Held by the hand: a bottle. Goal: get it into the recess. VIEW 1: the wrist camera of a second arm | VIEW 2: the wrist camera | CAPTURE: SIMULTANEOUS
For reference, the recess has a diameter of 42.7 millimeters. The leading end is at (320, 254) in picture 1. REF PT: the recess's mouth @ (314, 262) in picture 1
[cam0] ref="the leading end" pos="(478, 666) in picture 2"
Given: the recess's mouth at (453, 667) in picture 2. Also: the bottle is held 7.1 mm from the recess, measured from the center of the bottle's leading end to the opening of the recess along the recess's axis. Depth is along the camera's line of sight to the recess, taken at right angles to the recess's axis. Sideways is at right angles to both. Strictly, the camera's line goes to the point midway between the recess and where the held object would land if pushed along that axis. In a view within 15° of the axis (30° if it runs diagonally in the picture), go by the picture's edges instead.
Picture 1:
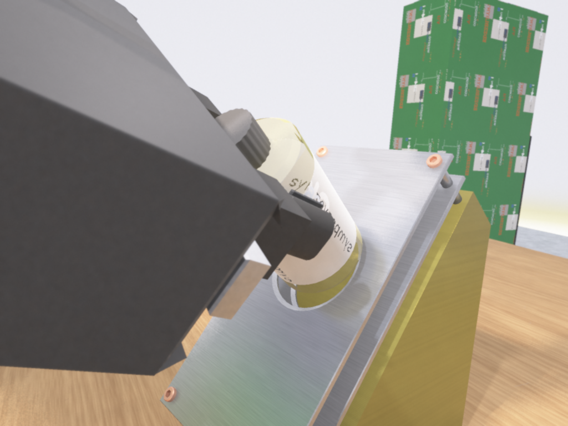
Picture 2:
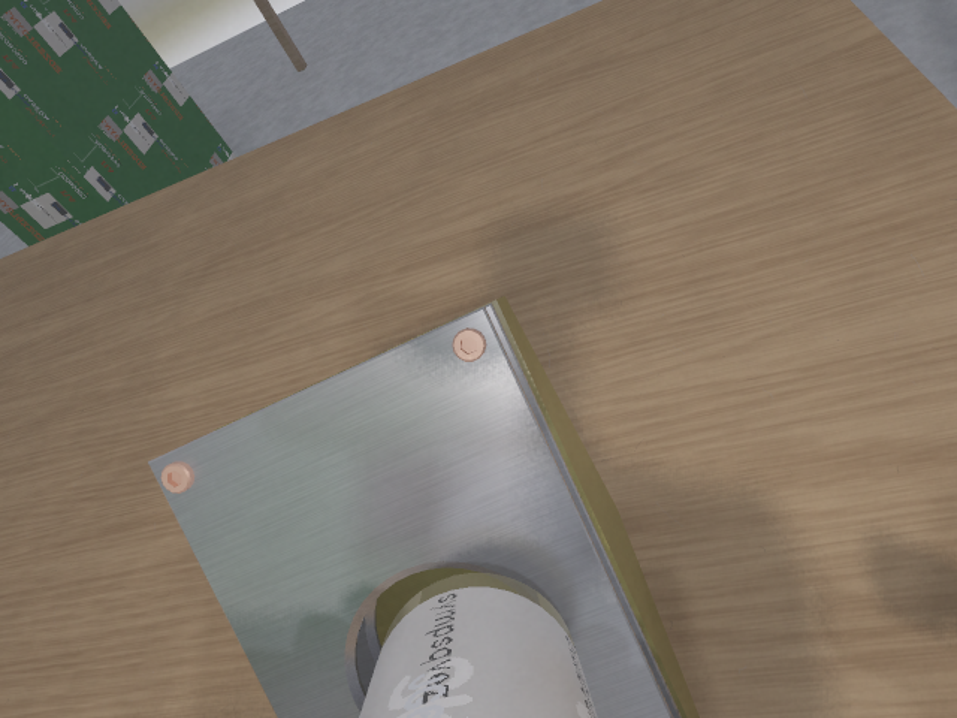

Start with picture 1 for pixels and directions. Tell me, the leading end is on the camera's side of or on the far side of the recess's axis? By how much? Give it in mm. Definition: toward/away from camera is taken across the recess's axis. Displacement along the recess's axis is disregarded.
7 mm to the camera's side
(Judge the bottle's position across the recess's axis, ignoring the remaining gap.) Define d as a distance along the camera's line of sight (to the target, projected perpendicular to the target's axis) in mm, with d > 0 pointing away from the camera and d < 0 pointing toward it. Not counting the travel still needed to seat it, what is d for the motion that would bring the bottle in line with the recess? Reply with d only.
7
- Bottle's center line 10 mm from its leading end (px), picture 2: (478, 693)
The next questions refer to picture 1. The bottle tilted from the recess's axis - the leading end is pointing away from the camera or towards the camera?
Away
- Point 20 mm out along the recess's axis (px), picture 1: (289, 239)
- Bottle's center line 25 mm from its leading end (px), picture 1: (295, 221)
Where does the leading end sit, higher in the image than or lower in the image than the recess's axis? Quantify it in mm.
5 mm higher
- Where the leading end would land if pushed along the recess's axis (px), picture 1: (329, 262)
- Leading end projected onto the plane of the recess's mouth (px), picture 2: (482, 645)
